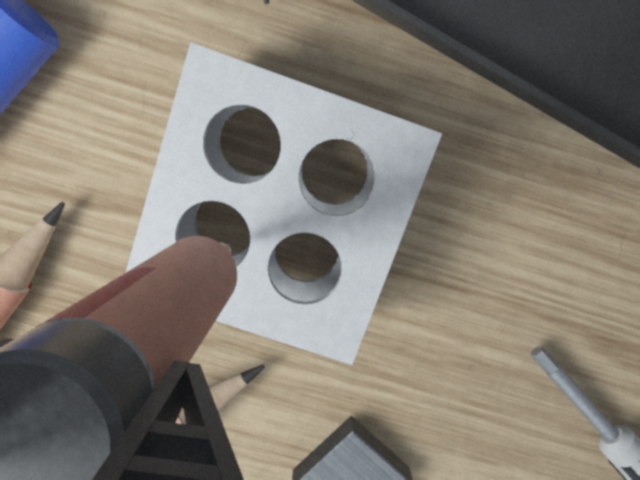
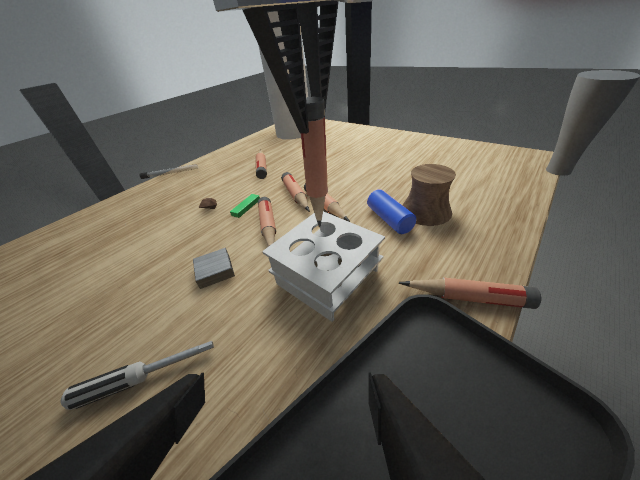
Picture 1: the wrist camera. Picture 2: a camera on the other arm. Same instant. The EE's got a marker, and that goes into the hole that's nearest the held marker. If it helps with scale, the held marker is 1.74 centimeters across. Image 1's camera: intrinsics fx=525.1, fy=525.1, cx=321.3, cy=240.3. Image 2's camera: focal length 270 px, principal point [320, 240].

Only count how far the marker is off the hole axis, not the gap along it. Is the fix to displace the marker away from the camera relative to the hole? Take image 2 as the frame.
Yes
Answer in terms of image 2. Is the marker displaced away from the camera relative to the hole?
No
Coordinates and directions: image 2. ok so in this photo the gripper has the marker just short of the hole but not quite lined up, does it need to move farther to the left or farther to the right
farther to the right
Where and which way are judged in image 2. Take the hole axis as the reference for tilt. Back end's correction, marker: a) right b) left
b
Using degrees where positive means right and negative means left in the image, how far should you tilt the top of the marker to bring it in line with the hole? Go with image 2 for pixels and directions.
-2°
